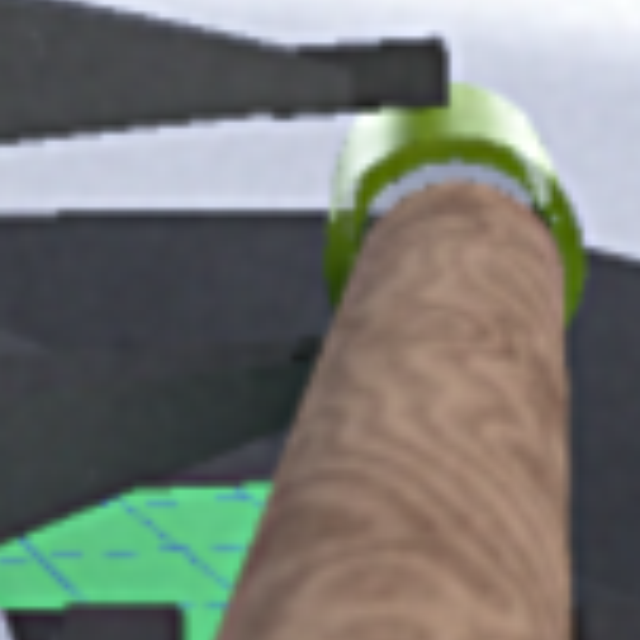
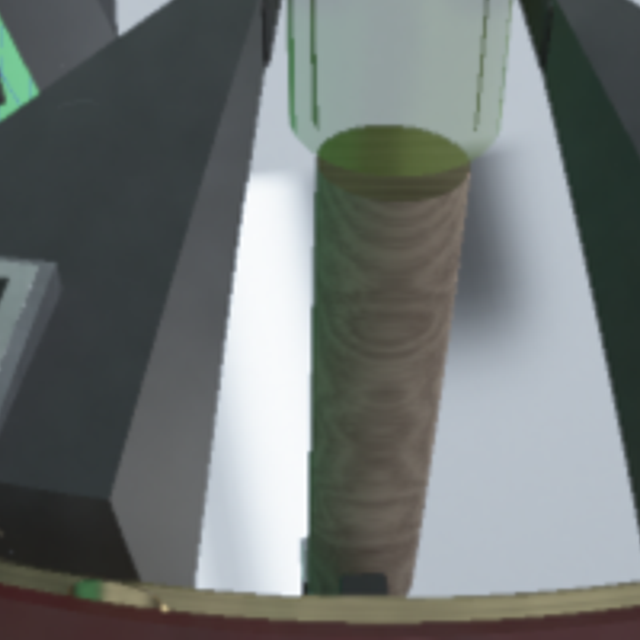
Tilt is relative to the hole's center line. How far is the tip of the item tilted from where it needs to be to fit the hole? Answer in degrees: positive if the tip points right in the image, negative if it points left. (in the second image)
+2°

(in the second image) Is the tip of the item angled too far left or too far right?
Too far right

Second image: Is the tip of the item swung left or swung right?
It's swung right.

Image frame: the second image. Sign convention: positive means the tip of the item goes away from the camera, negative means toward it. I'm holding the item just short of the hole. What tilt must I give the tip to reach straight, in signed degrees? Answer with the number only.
-5
